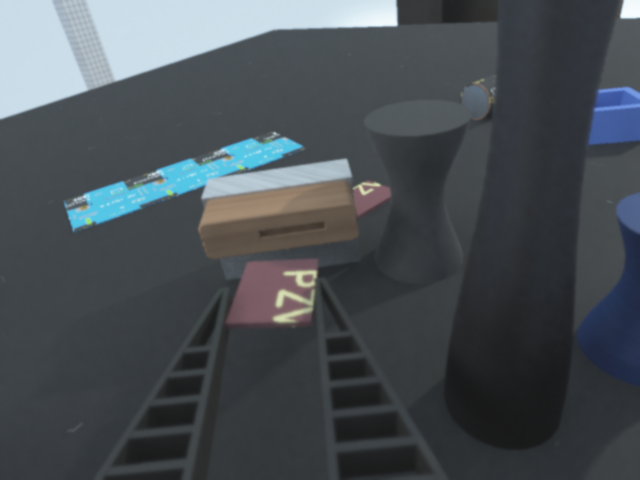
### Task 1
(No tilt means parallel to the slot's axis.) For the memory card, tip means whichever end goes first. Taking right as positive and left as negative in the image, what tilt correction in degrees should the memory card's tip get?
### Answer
-7°
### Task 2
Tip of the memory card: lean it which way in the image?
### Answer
Left
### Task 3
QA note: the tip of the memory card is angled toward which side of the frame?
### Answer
Right
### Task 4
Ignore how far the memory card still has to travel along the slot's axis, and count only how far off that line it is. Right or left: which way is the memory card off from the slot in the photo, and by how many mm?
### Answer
Left, 3.4 mm
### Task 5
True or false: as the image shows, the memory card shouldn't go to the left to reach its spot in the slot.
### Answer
True
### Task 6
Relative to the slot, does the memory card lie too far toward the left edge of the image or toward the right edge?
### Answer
It lies too far toward the left edge.
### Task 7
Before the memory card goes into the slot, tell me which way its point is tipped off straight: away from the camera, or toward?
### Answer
Away
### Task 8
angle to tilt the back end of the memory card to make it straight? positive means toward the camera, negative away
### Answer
-2°
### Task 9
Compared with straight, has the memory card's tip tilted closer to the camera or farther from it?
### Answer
Farther from the camera.
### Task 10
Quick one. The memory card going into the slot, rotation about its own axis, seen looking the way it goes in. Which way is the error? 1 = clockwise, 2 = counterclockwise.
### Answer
1
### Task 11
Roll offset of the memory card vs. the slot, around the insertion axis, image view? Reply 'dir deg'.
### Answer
cw 2
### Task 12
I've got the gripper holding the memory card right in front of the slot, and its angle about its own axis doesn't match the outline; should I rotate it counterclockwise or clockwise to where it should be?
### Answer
Rotate it 2° counterclockwise.
